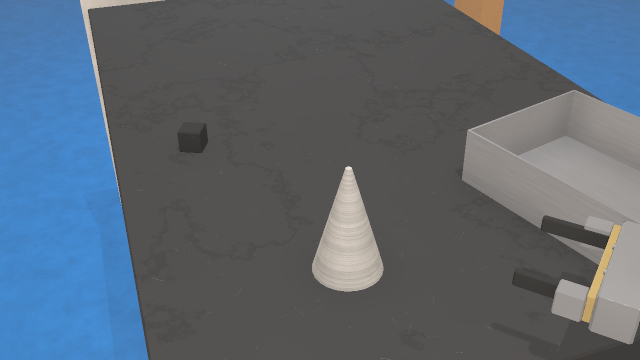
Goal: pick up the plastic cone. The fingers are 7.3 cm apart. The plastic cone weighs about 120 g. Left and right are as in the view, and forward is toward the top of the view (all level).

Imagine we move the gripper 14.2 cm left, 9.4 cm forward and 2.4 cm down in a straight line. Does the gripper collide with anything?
Yes.
